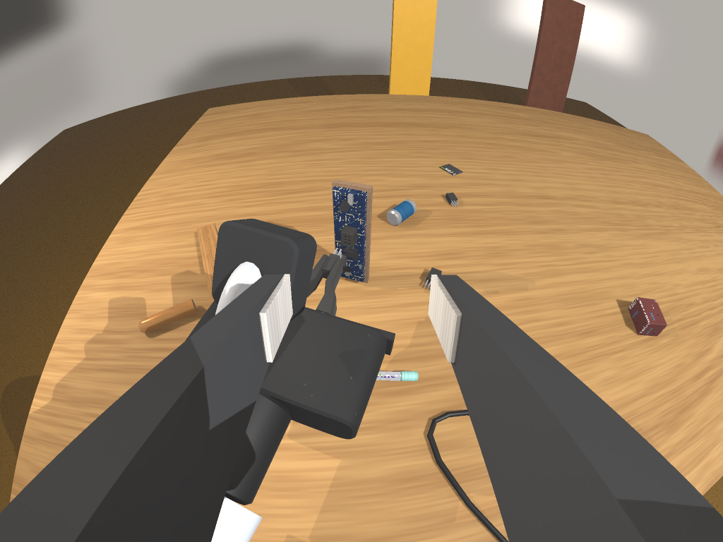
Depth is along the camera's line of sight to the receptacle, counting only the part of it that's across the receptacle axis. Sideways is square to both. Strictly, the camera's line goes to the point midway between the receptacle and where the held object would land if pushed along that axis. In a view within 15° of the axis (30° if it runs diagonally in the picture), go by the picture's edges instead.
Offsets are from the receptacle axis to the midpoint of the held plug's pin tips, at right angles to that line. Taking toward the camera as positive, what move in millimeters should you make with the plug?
-2 mm
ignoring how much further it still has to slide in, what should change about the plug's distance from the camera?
make it farther
